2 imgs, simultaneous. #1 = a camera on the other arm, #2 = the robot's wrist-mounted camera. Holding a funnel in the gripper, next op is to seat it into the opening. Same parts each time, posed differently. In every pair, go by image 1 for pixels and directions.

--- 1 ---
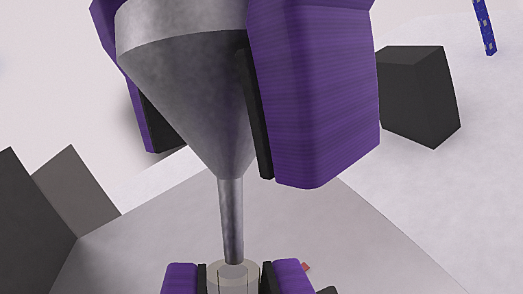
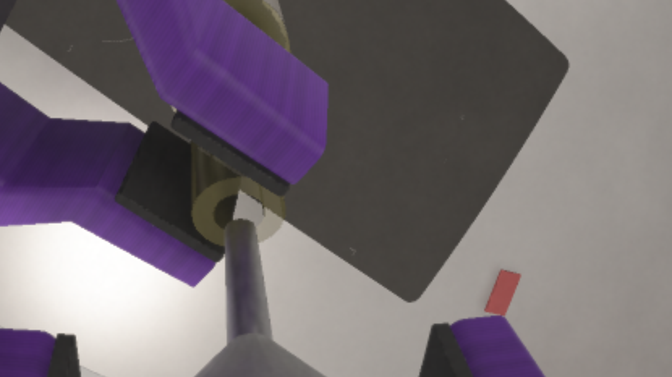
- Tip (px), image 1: [234, 260]
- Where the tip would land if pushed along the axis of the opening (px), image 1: [234, 269]

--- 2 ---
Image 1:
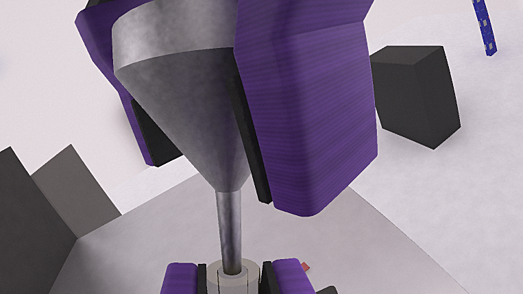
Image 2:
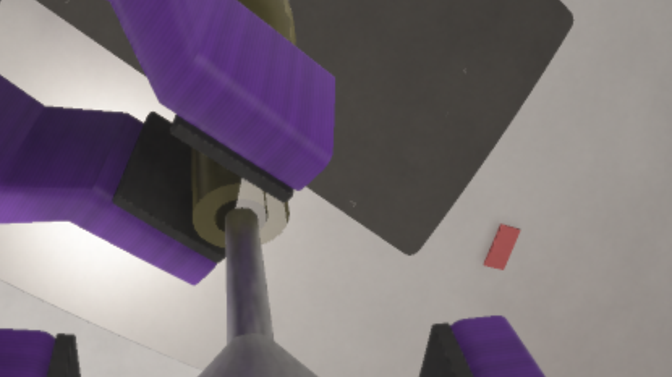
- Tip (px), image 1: [232, 270]
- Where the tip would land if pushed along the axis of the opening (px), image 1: [232, 270]
